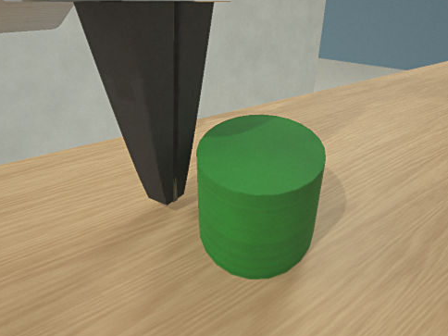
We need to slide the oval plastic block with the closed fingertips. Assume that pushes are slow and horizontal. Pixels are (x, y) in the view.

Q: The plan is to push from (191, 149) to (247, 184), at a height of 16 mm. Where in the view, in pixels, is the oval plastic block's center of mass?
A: (258, 181)

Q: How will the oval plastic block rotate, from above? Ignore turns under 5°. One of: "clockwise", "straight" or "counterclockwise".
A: straight
